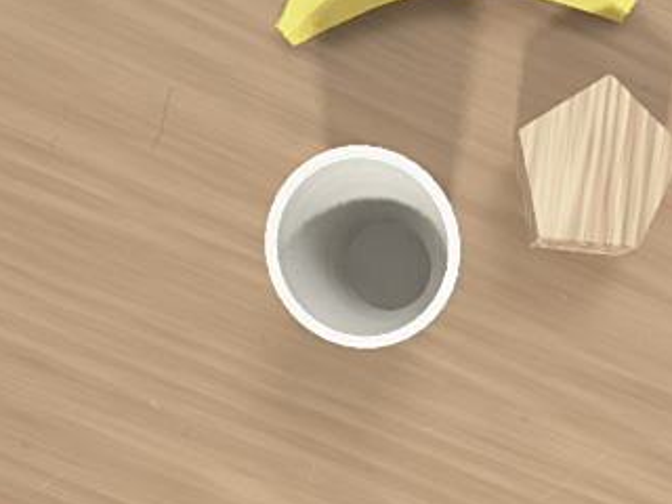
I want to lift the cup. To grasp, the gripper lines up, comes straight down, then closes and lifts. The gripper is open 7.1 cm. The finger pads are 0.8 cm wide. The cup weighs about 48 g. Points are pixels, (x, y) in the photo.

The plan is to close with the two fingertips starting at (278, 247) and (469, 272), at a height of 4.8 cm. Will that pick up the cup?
Yes.
